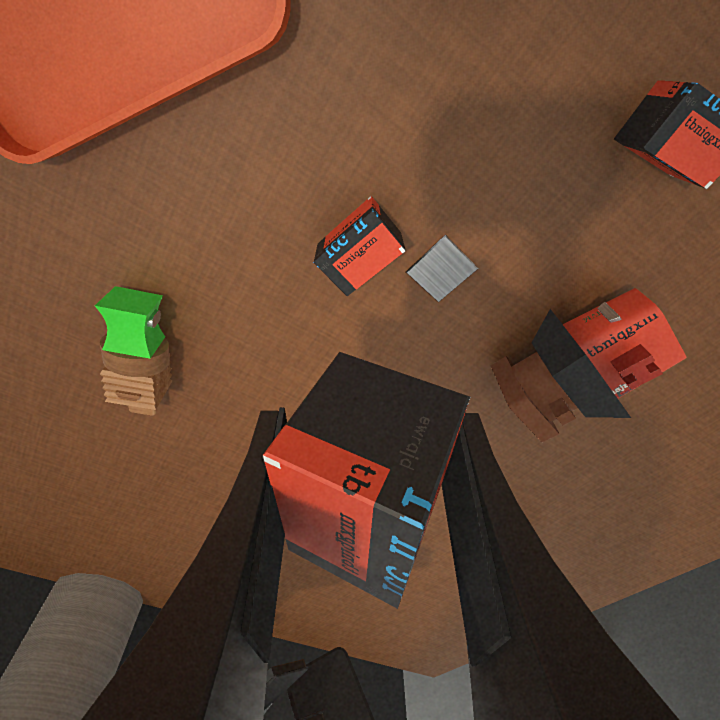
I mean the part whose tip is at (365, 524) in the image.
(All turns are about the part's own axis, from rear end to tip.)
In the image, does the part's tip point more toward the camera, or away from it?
away
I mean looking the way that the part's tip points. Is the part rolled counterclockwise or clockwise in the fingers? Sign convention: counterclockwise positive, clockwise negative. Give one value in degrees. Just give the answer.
-25
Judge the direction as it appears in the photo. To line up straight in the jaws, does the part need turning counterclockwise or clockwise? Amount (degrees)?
25° counterclockwise
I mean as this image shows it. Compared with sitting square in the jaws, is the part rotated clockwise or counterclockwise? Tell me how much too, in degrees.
25° clockwise
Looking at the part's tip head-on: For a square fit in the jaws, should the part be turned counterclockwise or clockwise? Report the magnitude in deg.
25° clockwise
